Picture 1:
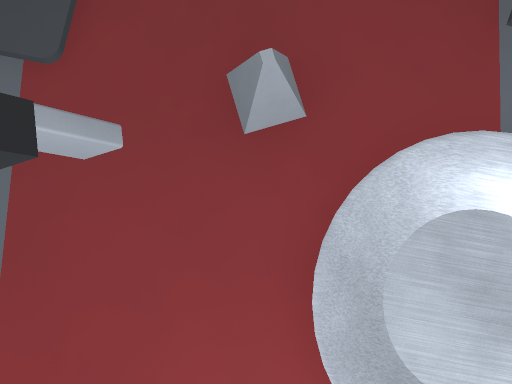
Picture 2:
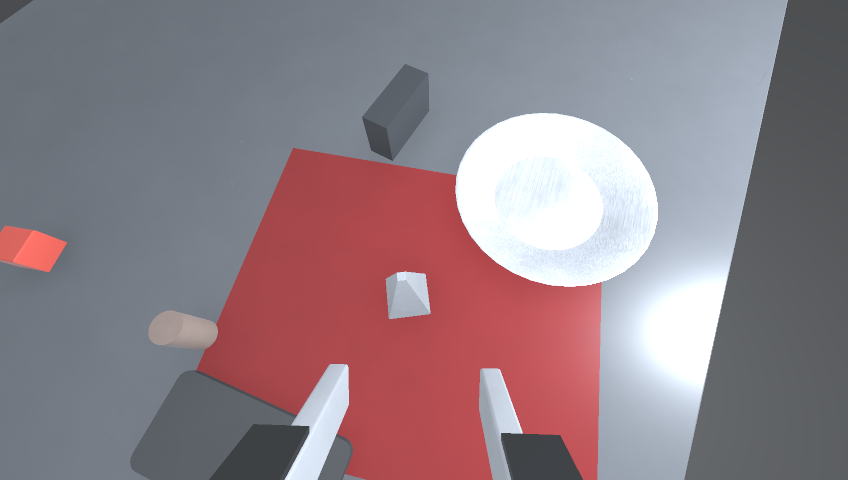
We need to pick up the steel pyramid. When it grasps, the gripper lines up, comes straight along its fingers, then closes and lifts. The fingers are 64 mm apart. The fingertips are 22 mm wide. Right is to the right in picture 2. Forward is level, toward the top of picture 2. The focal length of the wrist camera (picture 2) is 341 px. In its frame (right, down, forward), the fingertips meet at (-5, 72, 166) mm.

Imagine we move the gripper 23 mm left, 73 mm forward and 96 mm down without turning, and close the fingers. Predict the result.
It's held firmly, and lifts cleanly.

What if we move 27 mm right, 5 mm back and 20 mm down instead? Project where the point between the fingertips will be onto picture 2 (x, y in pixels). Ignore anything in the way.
(466, 396)

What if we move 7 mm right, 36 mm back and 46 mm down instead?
(429, 454)
